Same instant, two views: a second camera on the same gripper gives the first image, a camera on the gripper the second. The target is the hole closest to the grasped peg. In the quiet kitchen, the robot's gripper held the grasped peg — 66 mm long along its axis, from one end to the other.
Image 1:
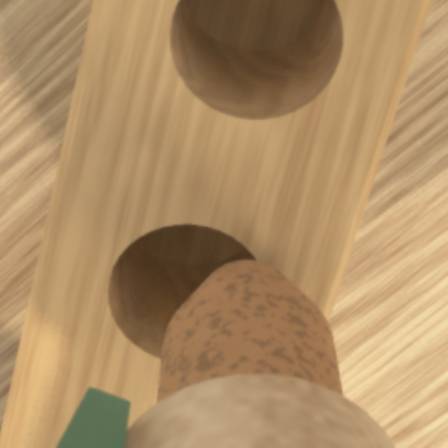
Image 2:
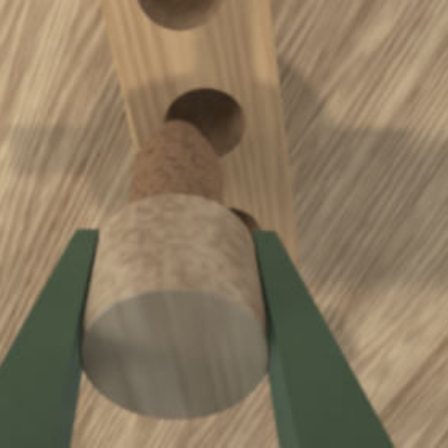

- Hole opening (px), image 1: (187, 295)
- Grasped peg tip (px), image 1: (246, 303)
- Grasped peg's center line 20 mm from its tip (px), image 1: (249, 383)
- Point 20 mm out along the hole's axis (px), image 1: (179, 377)
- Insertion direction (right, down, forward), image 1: [0.00, -0.35, 0.94]
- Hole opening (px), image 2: (204, 124)
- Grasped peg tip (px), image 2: (177, 141)
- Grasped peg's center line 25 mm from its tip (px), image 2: (176, 200)
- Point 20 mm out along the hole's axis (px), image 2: (208, 165)
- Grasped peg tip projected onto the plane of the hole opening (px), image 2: (177, 136)
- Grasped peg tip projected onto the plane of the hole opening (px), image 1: (246, 293)
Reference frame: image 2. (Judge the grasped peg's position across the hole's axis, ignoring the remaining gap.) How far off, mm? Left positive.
7.7 mm
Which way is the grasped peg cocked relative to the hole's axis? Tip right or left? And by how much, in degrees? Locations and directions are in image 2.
0.5° right
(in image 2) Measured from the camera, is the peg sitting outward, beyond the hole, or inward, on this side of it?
Outward
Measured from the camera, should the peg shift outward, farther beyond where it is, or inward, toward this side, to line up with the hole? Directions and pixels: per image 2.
Inward
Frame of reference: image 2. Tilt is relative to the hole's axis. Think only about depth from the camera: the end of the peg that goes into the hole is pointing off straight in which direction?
Toward the camera
